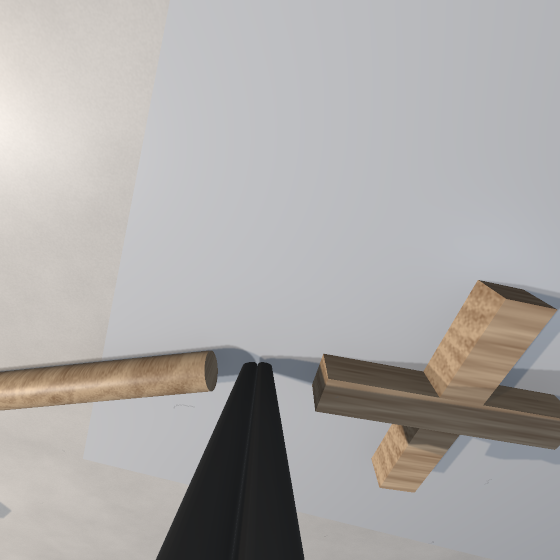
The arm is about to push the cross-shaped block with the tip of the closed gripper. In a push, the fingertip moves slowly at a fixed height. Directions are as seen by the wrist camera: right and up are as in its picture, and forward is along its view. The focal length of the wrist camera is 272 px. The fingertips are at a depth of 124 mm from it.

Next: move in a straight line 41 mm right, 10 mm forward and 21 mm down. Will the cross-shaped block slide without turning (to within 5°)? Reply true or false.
false

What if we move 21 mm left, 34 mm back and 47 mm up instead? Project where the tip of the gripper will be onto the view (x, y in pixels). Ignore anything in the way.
(185, 257)

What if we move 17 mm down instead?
(257, 404)

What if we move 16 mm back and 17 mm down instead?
(254, 422)
